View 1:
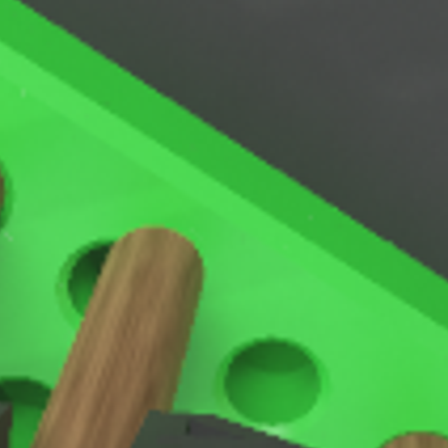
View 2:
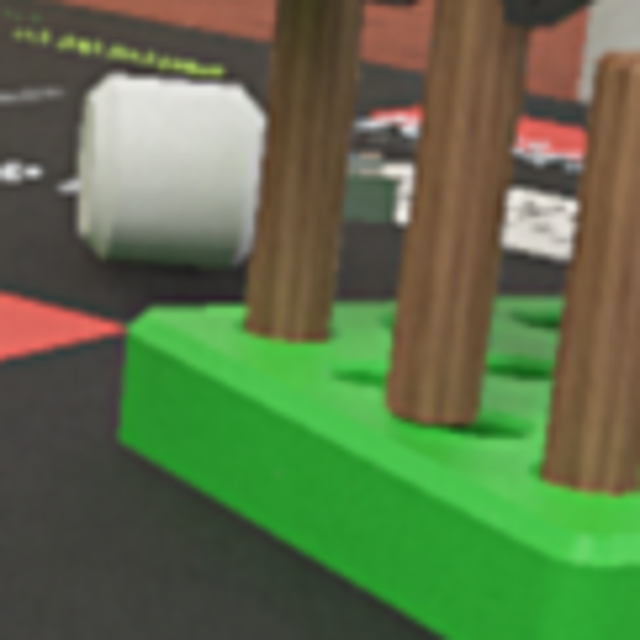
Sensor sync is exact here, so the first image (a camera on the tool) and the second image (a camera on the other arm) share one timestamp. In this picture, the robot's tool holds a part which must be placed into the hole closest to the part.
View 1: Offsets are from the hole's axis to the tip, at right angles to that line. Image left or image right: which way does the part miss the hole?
Image right
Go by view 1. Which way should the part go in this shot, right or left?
It should go left.
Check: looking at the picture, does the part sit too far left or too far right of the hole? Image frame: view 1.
Too far right
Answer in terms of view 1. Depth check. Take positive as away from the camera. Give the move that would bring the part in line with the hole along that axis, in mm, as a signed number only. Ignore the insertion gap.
+3.7
